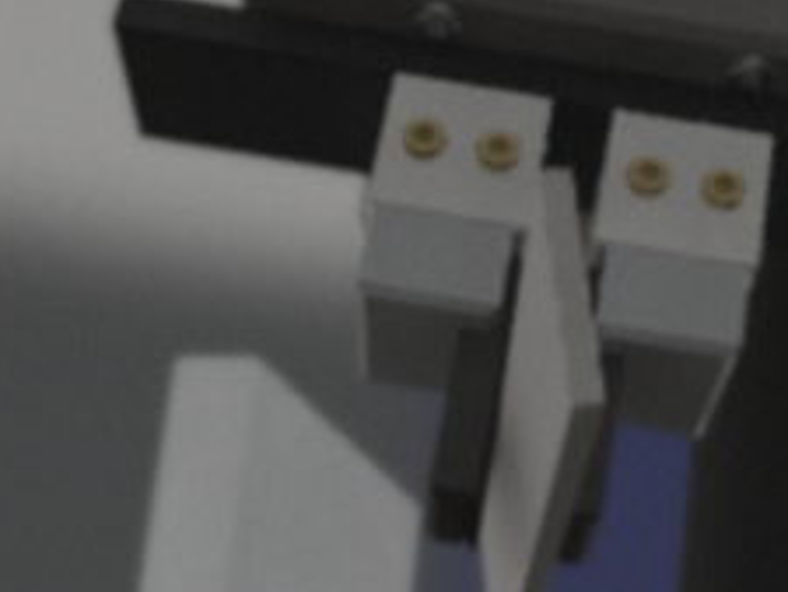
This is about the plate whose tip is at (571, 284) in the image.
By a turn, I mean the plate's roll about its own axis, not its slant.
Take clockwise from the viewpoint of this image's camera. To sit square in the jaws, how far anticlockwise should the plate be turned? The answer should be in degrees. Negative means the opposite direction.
-16
